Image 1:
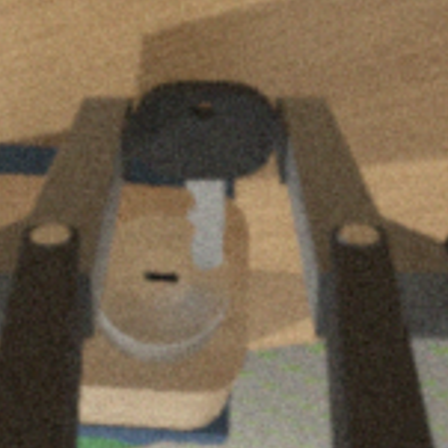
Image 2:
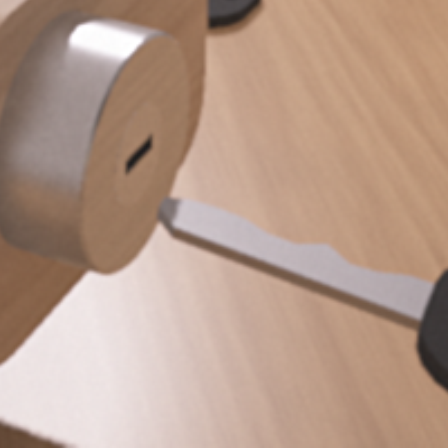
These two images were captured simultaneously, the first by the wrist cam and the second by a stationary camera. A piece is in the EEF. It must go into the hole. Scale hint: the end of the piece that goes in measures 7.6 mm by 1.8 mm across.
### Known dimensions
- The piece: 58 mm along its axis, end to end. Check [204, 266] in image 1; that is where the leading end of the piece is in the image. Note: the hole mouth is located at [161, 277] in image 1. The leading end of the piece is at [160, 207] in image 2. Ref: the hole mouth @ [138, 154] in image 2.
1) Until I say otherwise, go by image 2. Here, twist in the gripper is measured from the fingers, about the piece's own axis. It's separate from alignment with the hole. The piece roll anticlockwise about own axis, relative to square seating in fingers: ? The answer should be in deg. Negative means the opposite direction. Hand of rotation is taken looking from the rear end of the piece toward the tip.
-1
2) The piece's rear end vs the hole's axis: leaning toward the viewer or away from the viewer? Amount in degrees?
10° away
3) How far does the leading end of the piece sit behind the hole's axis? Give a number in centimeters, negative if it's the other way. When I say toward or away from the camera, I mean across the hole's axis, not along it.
-0.7
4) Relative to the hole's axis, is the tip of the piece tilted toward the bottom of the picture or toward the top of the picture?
up
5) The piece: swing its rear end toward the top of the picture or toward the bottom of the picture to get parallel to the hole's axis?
up
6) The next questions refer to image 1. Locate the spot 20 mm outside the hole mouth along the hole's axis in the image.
[167, 242]
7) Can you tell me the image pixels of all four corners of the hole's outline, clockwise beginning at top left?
[144, 271], [179, 274], [179, 283], [143, 280]
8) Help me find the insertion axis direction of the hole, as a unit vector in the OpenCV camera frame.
[-0.10, 0.50, 0.86]
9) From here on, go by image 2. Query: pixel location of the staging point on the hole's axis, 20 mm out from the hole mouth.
[285, 196]
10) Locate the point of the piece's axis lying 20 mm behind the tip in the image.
[317, 266]
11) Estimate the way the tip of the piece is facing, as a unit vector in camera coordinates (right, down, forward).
[-0.89, -0.28, 0.35]
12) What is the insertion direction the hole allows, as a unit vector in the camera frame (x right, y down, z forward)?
[-0.85, -0.17, 0.50]
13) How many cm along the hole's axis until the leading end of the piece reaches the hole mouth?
0.7 cm
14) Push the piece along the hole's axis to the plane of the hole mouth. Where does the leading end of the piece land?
[107, 191]
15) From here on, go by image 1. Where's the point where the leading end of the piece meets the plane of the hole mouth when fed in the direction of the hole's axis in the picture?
[201, 278]
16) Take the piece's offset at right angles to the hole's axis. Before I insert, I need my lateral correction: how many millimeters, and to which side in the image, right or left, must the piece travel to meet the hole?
9 mm, left
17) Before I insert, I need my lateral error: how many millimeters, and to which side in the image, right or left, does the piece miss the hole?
9 mm, right
